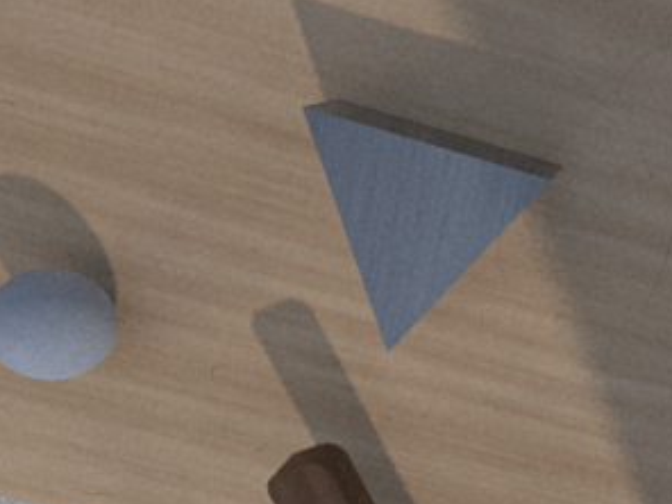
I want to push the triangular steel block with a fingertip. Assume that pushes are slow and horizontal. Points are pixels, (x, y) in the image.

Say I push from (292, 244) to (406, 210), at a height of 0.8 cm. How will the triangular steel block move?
It slides along with almost no turn.
